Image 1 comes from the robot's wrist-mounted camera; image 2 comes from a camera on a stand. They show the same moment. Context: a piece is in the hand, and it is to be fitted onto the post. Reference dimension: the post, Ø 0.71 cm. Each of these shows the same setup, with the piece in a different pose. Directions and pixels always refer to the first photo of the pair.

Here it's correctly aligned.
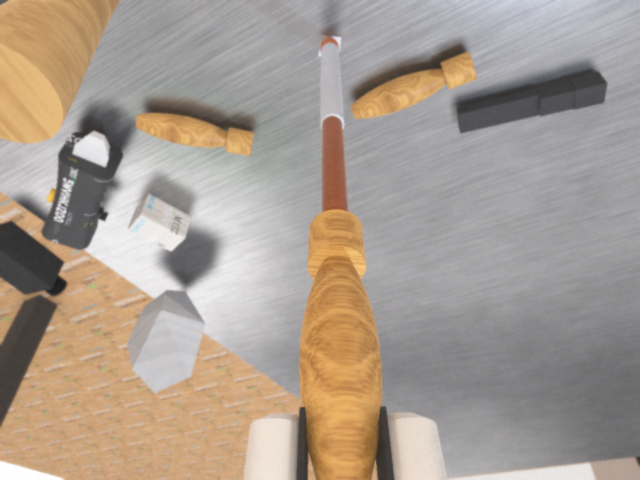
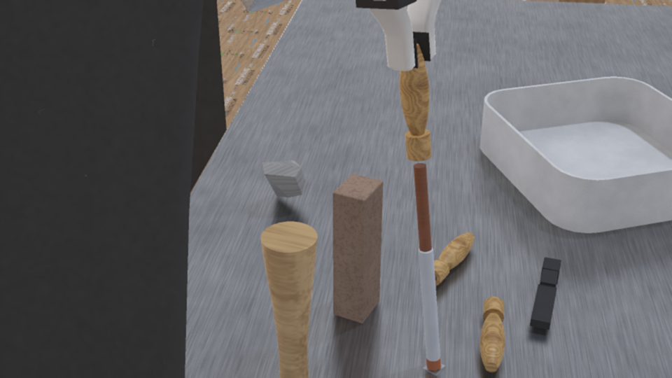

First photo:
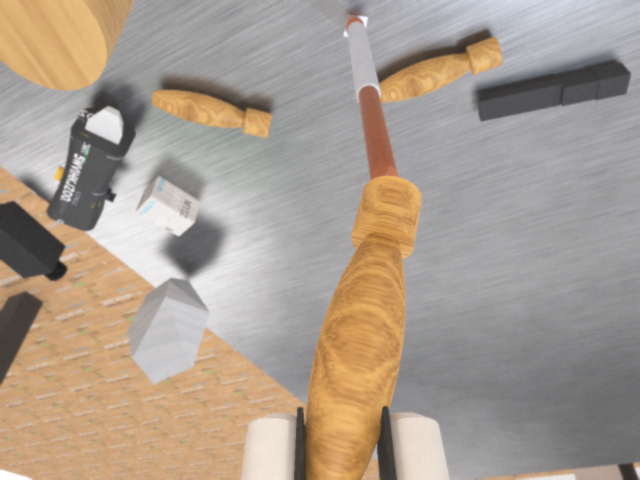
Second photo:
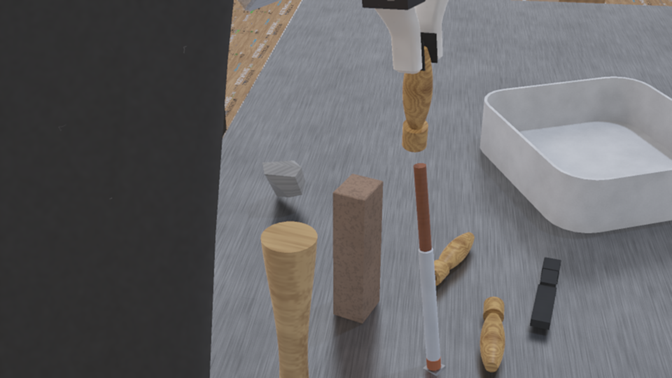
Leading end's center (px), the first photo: [392, 195]
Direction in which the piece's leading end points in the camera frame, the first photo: [0.24, -0.80, 0.54]

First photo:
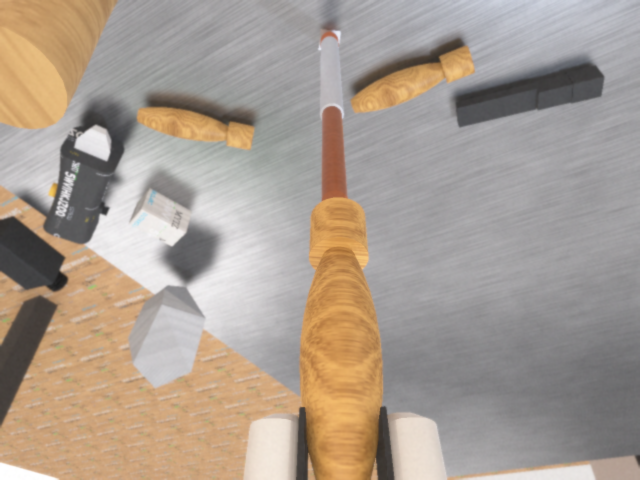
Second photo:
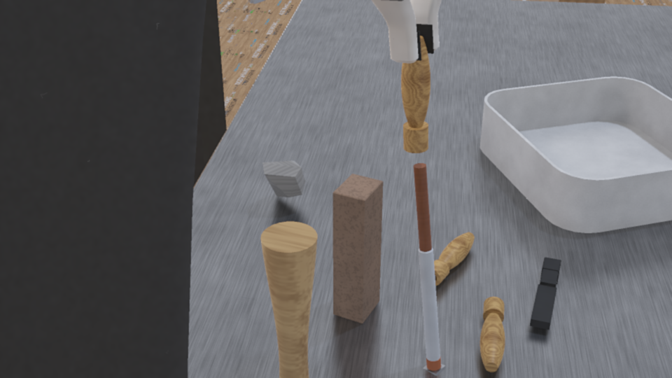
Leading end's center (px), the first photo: [337, 217]
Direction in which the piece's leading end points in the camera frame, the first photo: [0.01, -0.71, 0.70]

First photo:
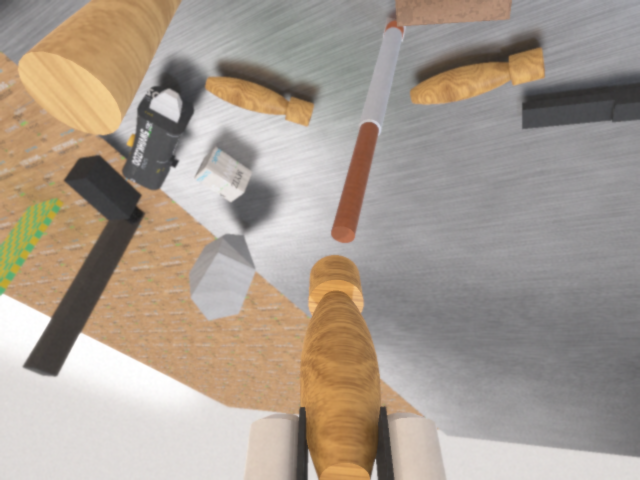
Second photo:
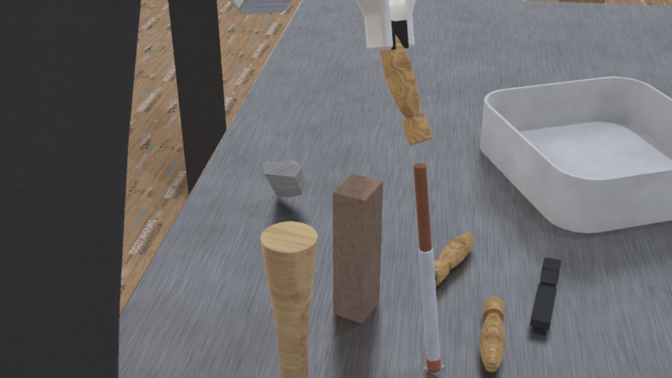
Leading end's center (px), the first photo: [334, 276]
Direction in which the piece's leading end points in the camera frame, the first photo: [0.00, -0.42, 0.91]
